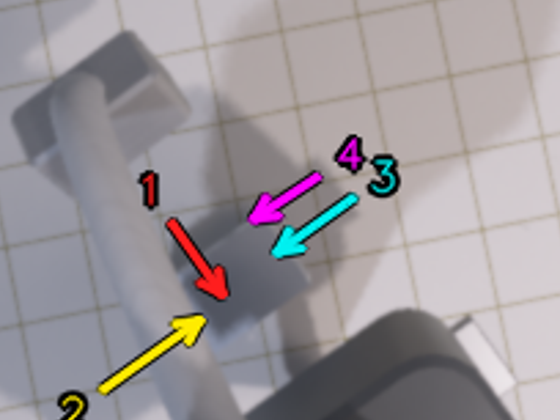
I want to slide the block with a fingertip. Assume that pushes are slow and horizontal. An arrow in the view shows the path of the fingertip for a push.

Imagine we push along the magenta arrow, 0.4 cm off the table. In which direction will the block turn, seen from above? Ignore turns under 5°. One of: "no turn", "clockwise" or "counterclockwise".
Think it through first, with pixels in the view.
The push goes from (317, 177) to (254, 218).
In the view, it goes mostly left.
The center of mass is at (236, 281).
The push's line passes above the center of mass.
Pushing left, above the center of mass, turns it counterclockwise.
Answer: counterclockwise
